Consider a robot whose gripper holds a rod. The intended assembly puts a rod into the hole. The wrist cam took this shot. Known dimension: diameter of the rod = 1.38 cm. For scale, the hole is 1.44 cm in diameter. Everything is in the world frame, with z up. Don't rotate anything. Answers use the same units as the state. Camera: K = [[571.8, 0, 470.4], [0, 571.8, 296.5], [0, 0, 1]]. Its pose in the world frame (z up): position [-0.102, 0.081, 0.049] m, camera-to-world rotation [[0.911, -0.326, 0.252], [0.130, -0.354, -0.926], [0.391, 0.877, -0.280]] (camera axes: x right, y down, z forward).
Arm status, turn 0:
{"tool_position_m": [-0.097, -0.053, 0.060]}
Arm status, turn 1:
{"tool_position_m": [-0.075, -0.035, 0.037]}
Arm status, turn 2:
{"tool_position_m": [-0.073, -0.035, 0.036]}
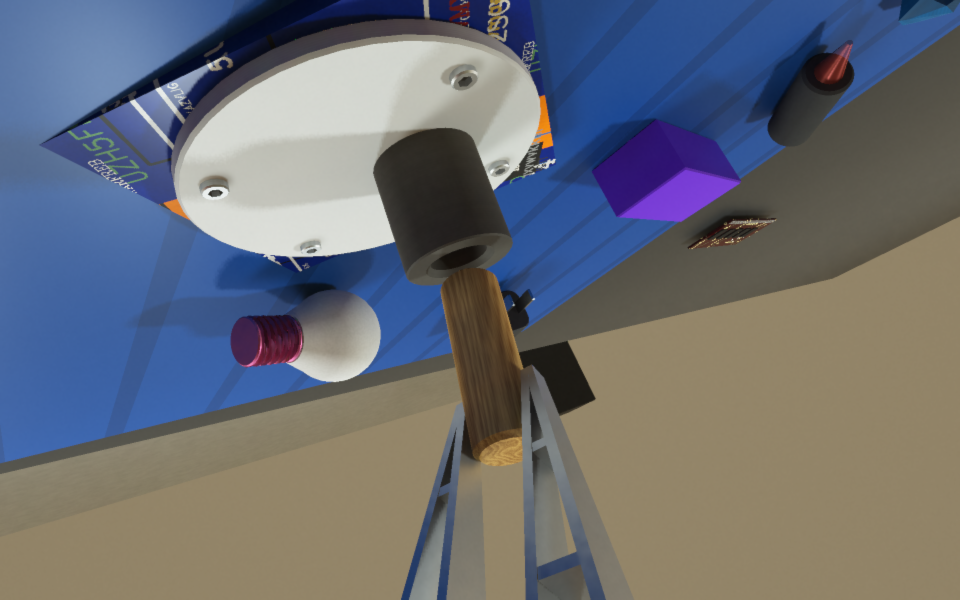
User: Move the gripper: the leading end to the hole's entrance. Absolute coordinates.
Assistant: [-0.073, -0.035, 0.030]

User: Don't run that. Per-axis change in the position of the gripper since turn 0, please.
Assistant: [0.024, 0.018, -0.024]
